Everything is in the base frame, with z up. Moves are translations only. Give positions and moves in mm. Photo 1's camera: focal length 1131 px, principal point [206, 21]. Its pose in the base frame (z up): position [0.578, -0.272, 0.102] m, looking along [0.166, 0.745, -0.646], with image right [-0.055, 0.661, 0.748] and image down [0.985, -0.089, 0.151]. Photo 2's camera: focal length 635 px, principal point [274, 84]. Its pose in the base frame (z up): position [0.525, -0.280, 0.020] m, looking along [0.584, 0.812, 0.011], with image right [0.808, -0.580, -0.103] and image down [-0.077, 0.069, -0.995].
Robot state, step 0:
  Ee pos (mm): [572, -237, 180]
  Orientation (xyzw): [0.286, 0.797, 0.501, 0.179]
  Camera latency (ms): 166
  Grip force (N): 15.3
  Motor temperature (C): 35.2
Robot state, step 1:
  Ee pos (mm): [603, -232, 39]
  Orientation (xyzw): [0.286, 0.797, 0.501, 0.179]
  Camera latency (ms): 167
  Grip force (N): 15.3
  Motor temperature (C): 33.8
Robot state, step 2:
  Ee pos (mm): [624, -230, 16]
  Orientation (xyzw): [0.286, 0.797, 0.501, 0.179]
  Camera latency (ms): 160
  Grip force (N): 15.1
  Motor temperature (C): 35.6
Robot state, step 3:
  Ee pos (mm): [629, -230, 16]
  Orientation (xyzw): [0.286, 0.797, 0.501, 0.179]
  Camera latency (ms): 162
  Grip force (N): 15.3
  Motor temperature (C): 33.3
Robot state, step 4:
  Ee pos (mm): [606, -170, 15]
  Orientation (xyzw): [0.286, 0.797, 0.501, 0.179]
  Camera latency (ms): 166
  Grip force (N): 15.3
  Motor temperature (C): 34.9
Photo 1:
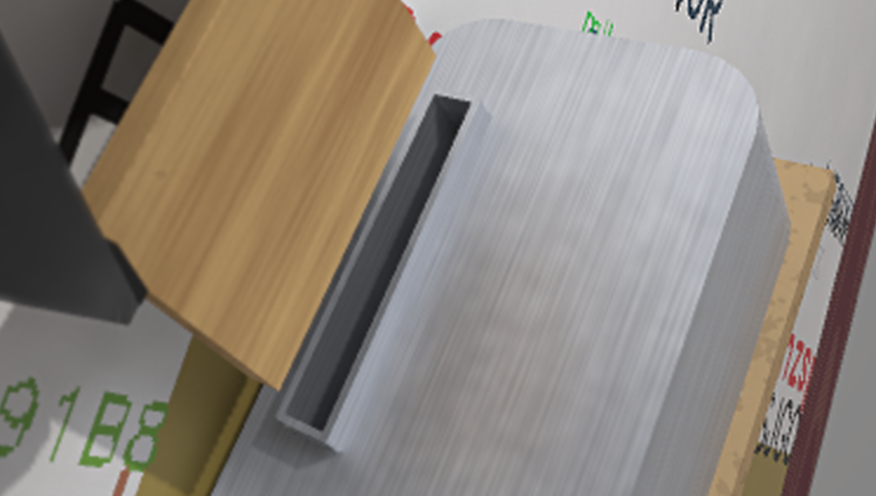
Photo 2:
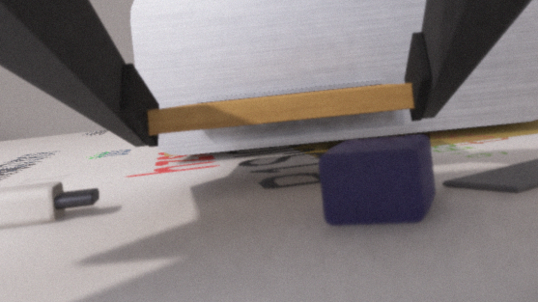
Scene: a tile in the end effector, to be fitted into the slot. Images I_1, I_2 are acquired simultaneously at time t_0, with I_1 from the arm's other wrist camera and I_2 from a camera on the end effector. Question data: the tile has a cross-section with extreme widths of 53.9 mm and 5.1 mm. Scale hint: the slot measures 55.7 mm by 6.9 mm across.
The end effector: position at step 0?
[572, -237, 180]
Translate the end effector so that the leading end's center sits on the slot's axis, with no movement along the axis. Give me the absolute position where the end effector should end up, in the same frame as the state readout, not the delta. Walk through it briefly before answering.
Now at [606, -170, 15]
Move by [0, 0, -1]
x: 606 + 0 = 606
y: -170 + 0 = -170
z: 15 - 1 = 14
=> [606, -170, 14]
